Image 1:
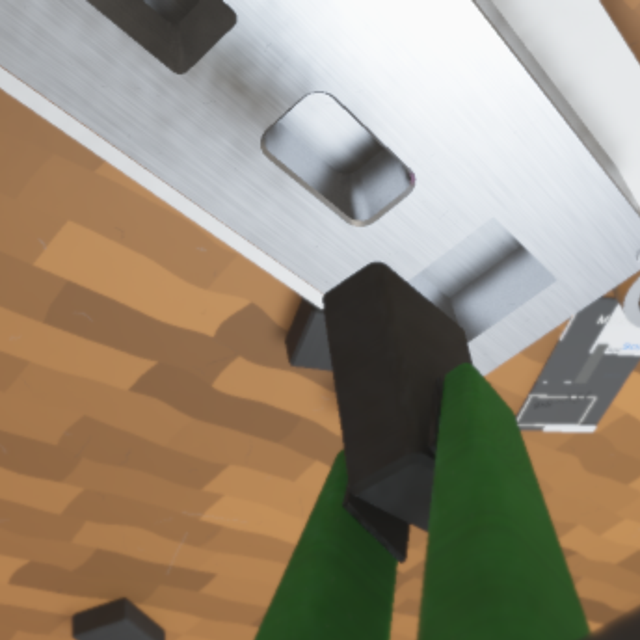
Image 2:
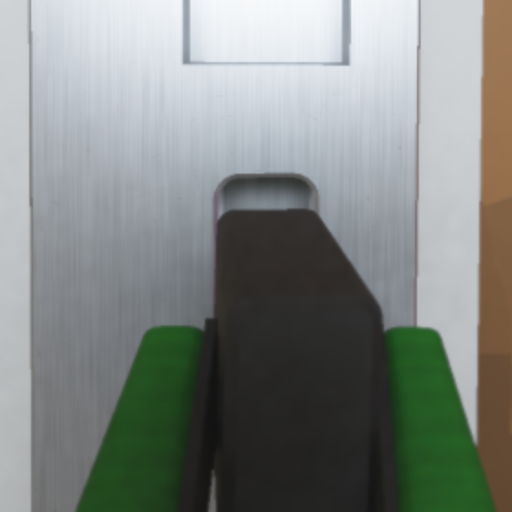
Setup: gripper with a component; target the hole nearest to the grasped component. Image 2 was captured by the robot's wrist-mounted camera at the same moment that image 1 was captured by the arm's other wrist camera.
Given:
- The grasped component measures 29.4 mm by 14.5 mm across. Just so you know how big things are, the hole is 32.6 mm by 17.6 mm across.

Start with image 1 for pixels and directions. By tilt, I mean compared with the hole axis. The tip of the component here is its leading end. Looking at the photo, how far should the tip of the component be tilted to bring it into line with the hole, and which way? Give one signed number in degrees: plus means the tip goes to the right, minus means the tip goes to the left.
-4°

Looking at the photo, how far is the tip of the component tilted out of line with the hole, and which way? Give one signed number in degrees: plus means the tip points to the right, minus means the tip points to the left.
4°

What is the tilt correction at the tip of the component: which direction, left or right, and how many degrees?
Left, 4°

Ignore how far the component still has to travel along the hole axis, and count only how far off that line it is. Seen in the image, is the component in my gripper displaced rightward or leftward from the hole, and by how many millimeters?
Rightward, 2.1 mm

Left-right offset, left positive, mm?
-2.1 mm

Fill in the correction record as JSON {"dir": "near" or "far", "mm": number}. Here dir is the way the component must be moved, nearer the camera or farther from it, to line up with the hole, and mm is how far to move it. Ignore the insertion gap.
{"dir": "near", "mm": 3.9}

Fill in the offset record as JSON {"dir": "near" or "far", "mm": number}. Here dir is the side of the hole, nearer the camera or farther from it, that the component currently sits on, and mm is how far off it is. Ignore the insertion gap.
{"dir": "far", "mm": 3.9}

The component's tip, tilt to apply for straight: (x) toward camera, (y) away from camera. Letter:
y
